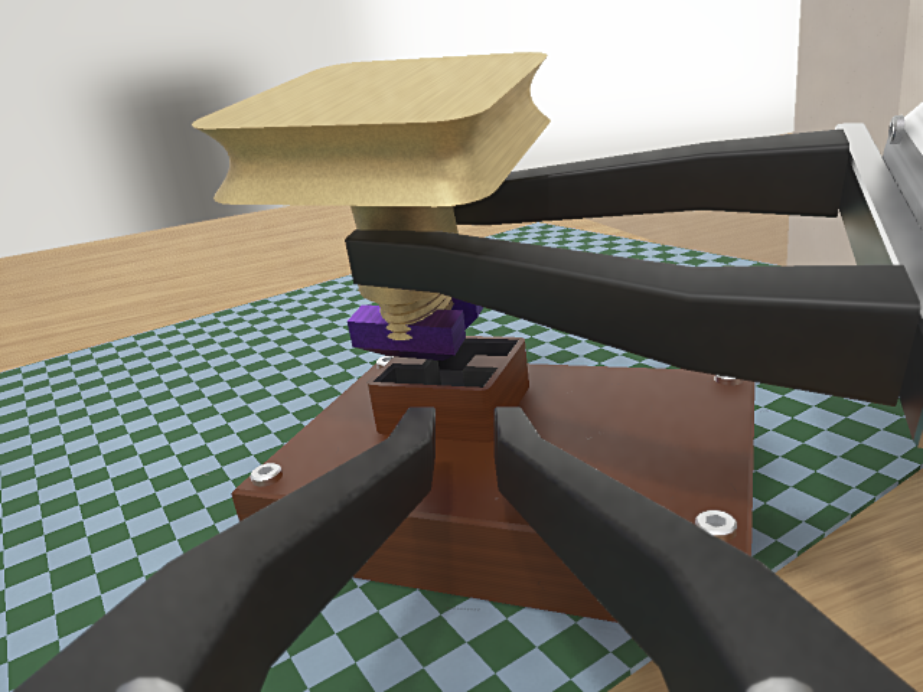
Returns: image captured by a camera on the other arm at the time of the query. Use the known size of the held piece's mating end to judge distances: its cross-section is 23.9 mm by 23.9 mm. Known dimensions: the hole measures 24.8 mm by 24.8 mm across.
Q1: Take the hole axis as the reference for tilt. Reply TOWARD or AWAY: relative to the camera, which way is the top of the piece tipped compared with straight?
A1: TOWARD

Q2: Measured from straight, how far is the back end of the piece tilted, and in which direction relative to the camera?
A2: 9°, toward the camera

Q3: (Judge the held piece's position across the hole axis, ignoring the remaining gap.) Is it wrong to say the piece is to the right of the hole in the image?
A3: Yes

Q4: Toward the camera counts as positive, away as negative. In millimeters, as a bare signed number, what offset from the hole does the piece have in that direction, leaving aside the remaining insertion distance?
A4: -1.9

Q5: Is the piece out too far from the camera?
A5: Yes

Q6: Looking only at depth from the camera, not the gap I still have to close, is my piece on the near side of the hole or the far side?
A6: It's on the far side.
